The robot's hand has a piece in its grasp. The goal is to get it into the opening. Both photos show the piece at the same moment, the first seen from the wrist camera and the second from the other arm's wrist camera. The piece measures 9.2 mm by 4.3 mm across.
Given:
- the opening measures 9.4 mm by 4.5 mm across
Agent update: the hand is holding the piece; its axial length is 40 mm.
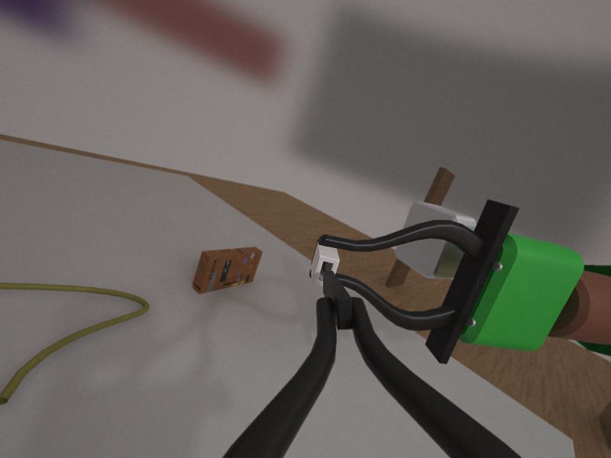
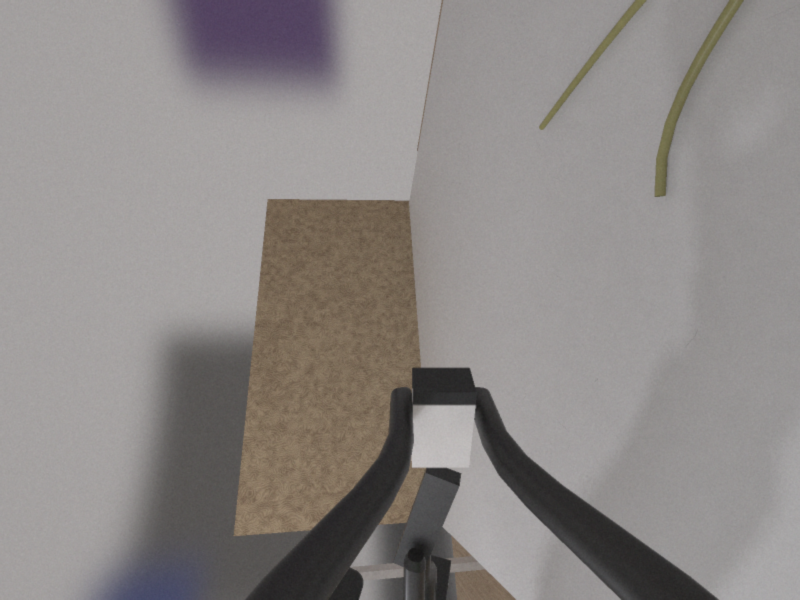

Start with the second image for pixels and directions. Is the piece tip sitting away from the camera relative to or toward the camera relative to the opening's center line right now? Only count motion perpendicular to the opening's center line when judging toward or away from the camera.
toward

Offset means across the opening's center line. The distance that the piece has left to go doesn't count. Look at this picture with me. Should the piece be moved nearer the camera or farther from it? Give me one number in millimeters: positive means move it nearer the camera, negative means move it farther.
-1.0 mm

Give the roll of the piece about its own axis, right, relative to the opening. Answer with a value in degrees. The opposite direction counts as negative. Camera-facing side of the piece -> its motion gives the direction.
-14.7

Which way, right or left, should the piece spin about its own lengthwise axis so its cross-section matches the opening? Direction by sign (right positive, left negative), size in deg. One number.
14.7

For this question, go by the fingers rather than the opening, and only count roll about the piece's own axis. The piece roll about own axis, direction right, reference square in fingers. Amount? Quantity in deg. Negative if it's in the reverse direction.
-0.4

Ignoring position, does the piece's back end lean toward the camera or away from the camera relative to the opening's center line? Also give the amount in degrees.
toward, 2.4°

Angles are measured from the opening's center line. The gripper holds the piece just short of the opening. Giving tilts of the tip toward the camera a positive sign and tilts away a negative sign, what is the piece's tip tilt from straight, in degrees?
-2.4°

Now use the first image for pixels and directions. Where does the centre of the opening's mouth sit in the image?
(325, 272)

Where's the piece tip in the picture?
(327, 281)

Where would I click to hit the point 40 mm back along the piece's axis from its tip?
(344, 314)

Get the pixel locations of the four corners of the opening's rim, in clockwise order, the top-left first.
(323, 261), (333, 264), (327, 282), (317, 280)

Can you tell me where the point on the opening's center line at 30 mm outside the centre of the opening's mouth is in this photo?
(329, 308)

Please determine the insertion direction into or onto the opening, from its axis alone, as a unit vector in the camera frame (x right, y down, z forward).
[0.01, -0.27, 0.96]

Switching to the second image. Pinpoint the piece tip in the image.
(444, 471)

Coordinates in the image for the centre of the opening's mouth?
(438, 453)

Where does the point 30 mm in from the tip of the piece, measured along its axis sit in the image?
(416, 542)

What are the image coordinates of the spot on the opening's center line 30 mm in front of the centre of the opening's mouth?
(434, 527)

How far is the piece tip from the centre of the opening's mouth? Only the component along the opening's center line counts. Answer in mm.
5.2 mm

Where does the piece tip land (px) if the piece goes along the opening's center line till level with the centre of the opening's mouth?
(445, 457)

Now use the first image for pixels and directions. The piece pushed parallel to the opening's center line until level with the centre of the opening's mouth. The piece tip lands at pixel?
(327, 276)
